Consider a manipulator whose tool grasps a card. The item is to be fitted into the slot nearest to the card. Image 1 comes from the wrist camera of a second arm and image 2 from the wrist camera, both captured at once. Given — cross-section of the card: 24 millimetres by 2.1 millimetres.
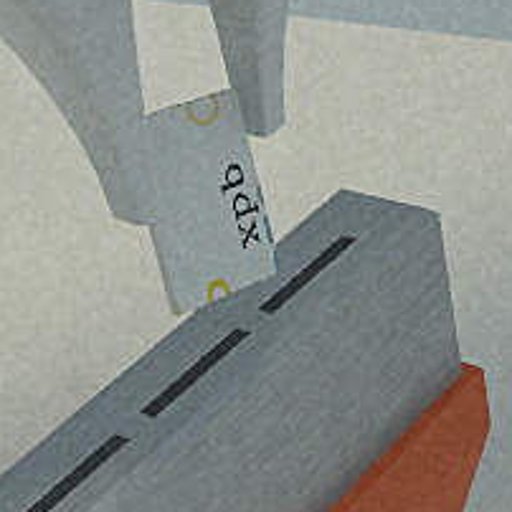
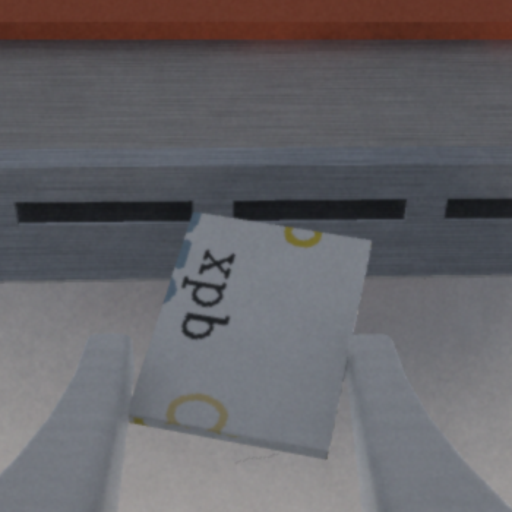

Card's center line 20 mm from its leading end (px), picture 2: (248, 353)
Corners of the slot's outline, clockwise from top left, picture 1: (139, 410), (235, 327), (250, 332), (153, 417)
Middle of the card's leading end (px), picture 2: (281, 230)
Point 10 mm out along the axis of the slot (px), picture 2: (326, 249)
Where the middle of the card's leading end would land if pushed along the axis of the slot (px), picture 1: (244, 357)
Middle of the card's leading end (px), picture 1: (228, 293)

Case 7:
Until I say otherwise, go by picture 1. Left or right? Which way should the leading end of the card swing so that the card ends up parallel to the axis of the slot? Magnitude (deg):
0°

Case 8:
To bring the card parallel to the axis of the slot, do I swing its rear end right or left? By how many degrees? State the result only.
0°
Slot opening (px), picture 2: (320, 211)
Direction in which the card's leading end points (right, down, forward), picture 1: [0.26, 0.96, 0.14]
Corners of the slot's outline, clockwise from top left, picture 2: (234, 201), (406, 200), (404, 220), (234, 221)

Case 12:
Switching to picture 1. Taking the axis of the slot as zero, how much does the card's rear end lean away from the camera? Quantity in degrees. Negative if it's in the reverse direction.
23

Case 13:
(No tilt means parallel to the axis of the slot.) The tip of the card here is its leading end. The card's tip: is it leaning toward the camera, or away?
toward
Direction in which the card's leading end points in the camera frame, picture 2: [0.21, -0.84, 0.50]
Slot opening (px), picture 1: (195, 370)
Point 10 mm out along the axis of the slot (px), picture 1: (183, 323)
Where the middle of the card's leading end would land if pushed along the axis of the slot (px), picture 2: (276, 179)
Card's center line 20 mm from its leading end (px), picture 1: (197, 175)
